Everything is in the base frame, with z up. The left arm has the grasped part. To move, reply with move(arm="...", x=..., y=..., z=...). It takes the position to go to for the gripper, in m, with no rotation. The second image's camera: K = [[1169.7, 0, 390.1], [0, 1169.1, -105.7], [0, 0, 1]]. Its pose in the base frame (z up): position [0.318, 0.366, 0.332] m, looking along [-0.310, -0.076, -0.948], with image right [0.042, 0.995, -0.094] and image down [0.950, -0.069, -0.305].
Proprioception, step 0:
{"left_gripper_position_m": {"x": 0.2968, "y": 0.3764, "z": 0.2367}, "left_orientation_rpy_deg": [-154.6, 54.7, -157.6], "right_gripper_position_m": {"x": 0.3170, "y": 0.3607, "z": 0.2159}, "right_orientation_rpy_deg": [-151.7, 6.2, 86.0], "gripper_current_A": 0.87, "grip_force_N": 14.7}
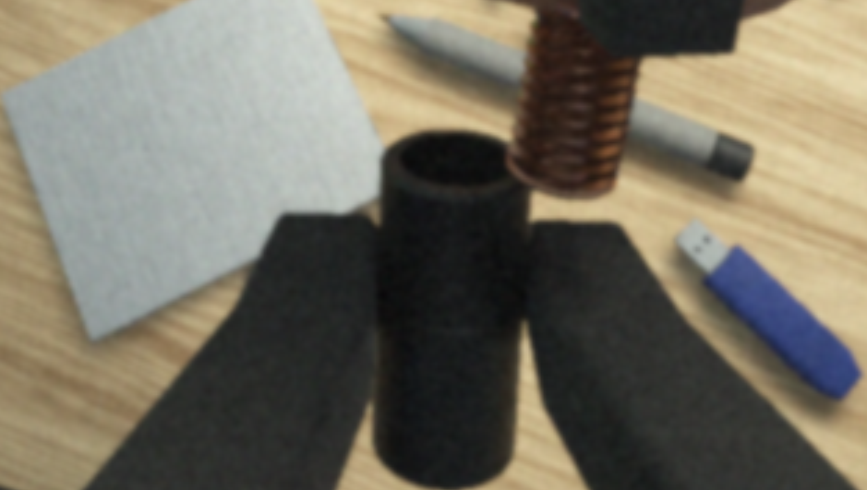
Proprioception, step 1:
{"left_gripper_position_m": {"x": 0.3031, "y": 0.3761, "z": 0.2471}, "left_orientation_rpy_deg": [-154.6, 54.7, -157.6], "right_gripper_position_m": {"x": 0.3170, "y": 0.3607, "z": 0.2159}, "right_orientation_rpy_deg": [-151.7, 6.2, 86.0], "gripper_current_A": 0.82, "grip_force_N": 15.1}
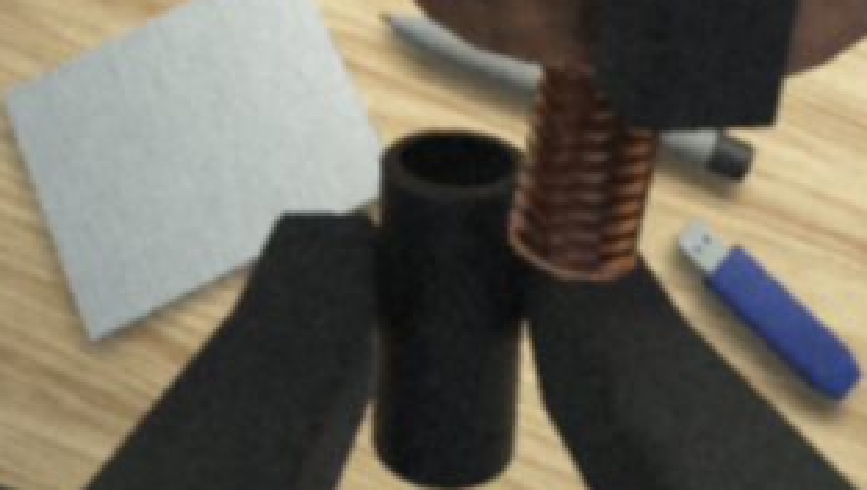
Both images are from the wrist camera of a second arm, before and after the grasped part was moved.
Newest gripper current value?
0.82 A
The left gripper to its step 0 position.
move(arm="left", x=0.2968, y=0.3764, z=0.2367)
